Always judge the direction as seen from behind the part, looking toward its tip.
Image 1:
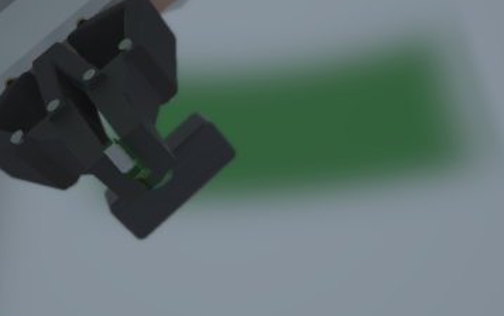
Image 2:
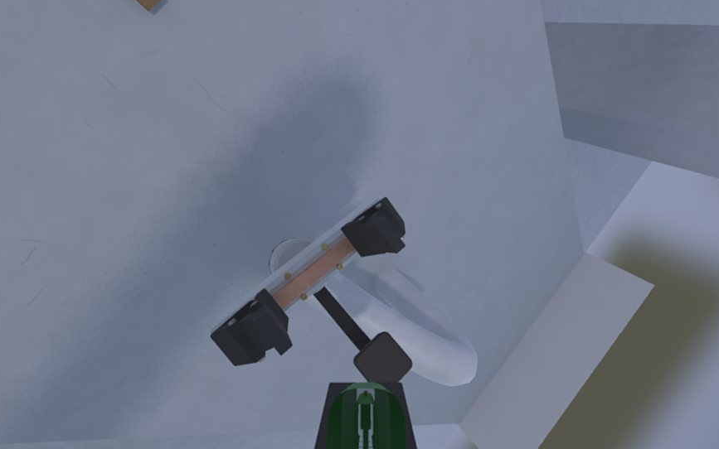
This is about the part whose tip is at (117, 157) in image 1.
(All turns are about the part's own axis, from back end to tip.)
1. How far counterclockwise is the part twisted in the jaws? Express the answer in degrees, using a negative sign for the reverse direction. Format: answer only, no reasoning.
0
